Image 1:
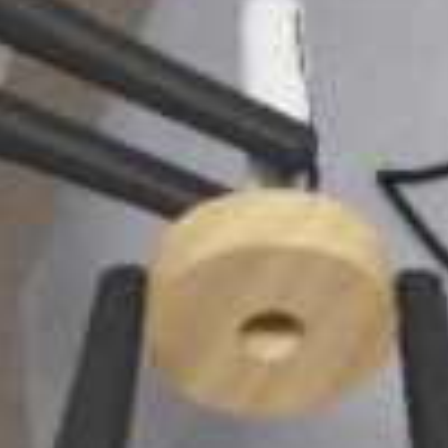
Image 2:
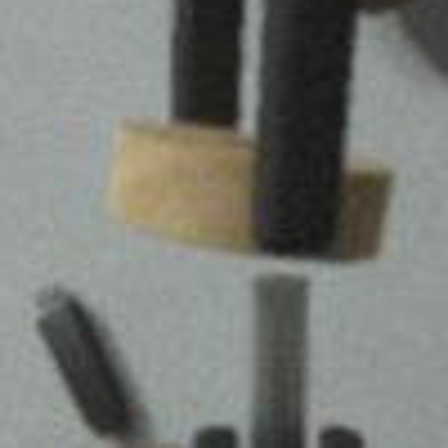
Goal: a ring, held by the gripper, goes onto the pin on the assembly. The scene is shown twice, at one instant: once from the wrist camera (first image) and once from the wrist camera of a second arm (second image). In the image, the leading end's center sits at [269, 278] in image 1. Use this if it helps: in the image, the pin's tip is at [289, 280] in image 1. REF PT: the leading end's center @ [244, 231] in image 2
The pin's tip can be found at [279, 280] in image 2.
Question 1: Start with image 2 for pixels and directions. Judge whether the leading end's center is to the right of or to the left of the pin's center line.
left

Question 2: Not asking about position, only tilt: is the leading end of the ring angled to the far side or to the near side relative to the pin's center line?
near side

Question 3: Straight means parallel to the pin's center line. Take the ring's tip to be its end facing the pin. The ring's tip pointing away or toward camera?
toward

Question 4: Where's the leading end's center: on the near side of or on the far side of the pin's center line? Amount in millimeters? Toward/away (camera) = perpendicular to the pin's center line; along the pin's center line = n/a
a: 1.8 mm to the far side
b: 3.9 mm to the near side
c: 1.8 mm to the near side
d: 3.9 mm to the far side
b

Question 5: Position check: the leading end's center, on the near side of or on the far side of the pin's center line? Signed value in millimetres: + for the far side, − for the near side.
-3.9

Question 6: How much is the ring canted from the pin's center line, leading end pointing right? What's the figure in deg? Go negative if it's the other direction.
-9
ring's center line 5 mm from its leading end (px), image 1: [270, 309]
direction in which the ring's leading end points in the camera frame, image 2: [-0.16, 0.94, 0.29]
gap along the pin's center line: 6.2 mm
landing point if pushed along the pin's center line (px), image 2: [244, 289]
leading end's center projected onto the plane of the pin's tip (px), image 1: [268, 249]

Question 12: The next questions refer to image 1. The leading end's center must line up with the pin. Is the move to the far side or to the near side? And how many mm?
far side, 4.9 mm

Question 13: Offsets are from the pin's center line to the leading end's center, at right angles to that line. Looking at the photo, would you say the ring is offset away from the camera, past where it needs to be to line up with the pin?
No
